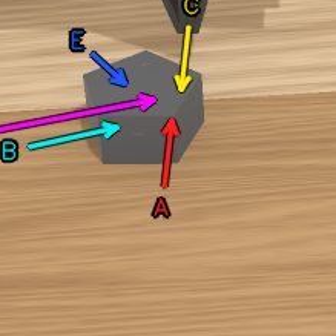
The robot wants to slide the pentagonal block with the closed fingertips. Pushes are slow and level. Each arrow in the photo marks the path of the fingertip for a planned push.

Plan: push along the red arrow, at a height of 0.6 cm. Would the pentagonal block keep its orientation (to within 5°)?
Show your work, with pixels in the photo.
The push goes from (164, 185) to (171, 120).
In the photo, it goes mostly up.
The center of mass is at (142, 109). Projected to the push's height, it's at (143, 117).
The push's line passes right of the center of mass.
Pushing up, right of the center of mass, turns it counterclockwise.
Answer: No.
